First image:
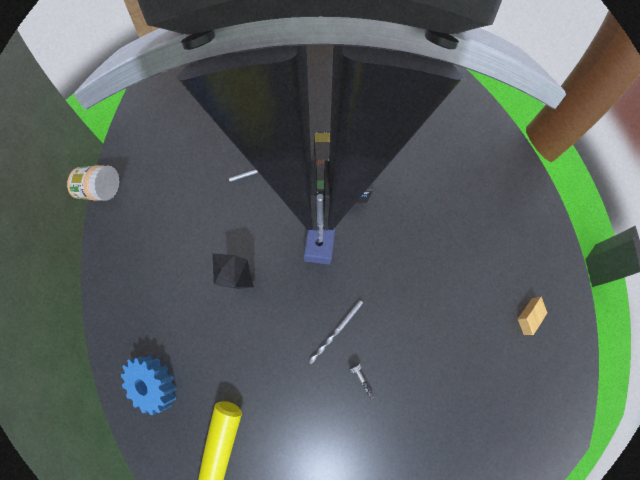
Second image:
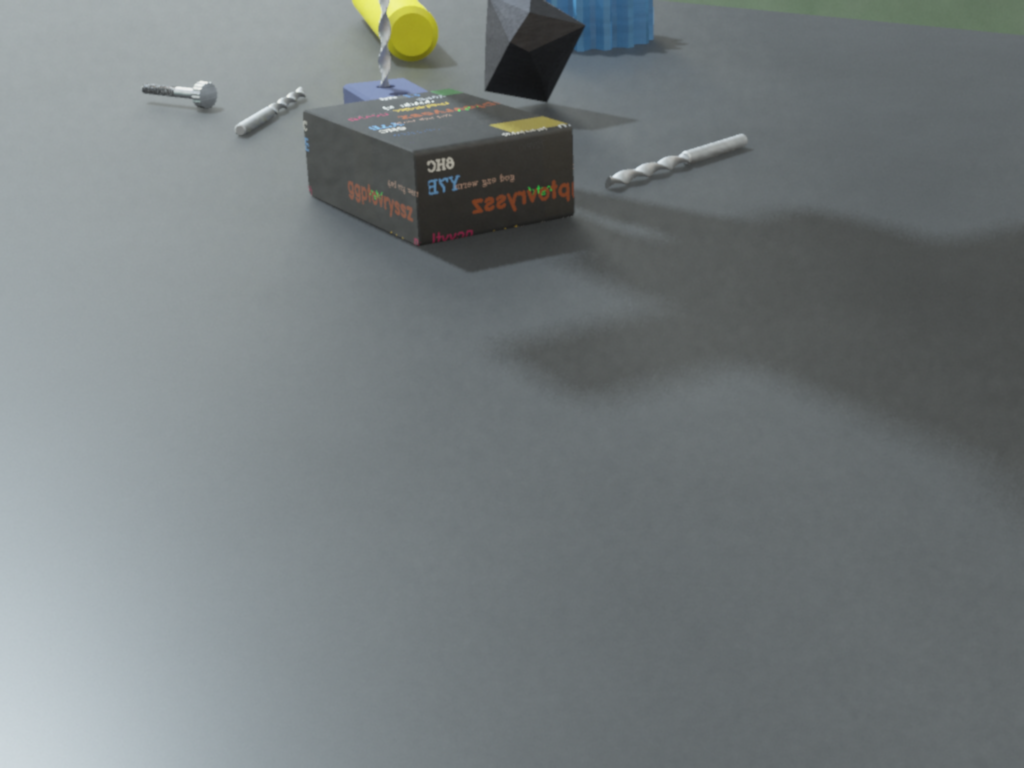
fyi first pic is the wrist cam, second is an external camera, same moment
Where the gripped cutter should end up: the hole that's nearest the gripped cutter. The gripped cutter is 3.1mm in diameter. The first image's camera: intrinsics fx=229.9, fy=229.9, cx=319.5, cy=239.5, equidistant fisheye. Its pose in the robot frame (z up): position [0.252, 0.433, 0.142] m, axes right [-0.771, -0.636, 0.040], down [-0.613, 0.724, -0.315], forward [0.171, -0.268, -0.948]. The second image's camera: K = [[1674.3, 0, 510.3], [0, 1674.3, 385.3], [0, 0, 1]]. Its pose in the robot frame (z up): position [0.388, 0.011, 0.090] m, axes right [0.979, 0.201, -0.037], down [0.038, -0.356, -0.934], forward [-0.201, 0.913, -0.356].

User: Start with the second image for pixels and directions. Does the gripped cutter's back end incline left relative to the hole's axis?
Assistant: no

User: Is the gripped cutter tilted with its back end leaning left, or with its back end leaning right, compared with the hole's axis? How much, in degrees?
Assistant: right, 3.2°
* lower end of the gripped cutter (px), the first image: (320, 241)
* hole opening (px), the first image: (319, 242)
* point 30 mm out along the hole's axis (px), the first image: (321, 222)
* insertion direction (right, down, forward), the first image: [-0.04, 0.32, 0.95]
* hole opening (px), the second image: (385, 86)
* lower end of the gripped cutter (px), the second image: (384, 86)
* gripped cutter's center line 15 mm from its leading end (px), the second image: (384, 23)
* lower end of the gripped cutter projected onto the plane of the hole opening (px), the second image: (384, 87)
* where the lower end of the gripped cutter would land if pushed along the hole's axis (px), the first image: (320, 241)

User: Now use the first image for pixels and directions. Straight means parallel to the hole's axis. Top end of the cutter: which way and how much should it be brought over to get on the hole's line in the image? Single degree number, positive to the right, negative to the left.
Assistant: 2.7°
